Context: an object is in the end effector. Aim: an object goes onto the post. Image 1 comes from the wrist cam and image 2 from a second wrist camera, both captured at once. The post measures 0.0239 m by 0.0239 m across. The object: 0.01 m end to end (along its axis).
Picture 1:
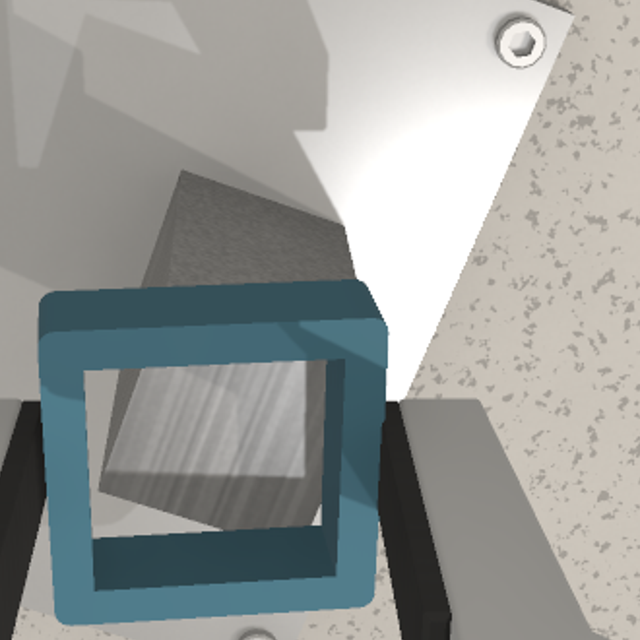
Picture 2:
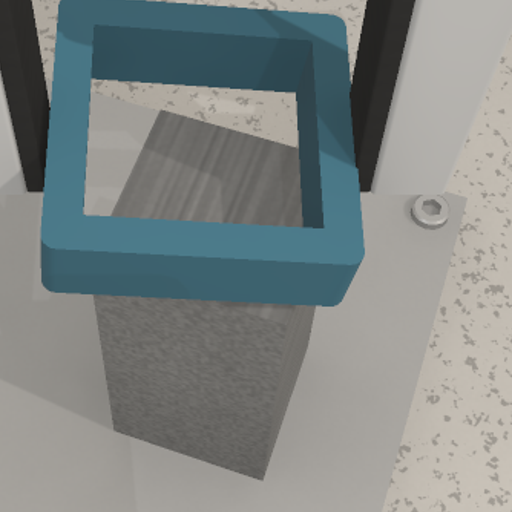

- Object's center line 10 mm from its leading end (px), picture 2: (204, 122)
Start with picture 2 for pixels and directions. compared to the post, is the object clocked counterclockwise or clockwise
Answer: counterclockwise
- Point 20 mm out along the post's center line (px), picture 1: (235, 524)
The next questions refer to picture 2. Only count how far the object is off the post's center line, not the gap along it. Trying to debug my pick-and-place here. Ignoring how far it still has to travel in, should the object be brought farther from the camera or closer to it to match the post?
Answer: Closer
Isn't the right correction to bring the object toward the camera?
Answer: Yes
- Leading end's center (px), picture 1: (206, 430)
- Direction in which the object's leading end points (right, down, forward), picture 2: [-0.11, 0.49, 0.87]
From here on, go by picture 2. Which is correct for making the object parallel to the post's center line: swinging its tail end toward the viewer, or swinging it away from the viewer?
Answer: Away
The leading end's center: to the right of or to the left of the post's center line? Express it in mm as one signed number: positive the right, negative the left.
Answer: -3.1
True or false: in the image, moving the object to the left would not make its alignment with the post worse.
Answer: False
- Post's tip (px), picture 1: (235, 432)
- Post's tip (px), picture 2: (219, 210)
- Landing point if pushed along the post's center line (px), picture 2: (194, 193)
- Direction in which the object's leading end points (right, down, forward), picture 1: [-0.11, -0.45, 0.89]
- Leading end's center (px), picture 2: (194, 172)
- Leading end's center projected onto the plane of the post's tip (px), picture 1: (207, 412)
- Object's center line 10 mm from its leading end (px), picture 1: (215, 478)
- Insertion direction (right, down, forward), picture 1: [0.00, -0.41, 0.91]
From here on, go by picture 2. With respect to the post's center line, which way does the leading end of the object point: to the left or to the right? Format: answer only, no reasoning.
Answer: Left
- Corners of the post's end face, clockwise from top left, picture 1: (165, 301), (378, 371), (299, 553), (97, 491)
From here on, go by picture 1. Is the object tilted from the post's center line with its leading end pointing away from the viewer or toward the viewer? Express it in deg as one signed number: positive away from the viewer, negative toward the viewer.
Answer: -2.2
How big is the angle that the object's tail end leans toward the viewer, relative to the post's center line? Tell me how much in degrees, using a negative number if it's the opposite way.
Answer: -2.2
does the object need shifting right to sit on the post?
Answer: yes
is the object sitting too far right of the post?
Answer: no
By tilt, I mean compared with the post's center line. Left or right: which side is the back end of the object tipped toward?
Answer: Right
